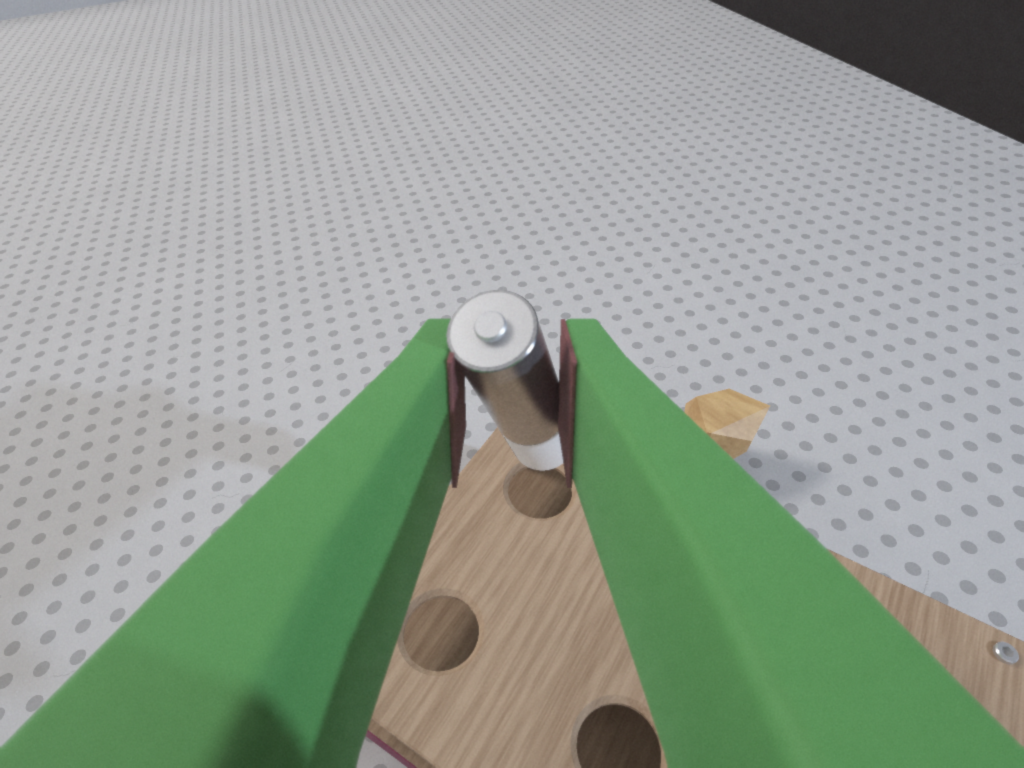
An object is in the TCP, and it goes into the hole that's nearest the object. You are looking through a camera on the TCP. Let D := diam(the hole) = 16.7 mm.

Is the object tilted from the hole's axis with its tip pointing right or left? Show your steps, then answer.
Tip at (543, 439)
50 mm back along its center line: (491, 328)
If it were straight, that would be at (555, 252)
The difference has a component of 56.7 px left
At about 6.38 px/mm, that's 56.7 / 6.38 = 8.9 mm
Its back end leans asin(8.9 / 50) = 10° that way, so its tip points right
Answer: right

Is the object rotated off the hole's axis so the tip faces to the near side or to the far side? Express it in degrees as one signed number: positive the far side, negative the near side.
18

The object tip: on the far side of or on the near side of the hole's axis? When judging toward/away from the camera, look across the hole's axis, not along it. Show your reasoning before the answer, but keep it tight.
Tip at (543, 439), hole at (540, 488)
Gap along the axis ≈ 27.1 mm
Pushed straight in, it lands at (539, 504)
Its miss has a component of 16.8 px to the near side
Scale that way ≈ 3.37 px/mm
Offset = 16.8 / 3.37 = 5.0 mm
Answer: near side
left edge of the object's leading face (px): (512, 439)
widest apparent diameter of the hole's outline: 65 px
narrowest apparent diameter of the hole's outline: 54 px
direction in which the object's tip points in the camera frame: [0.20, 0.41, 0.89]
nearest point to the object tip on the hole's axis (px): (544, 422)
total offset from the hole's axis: 5.0 mm
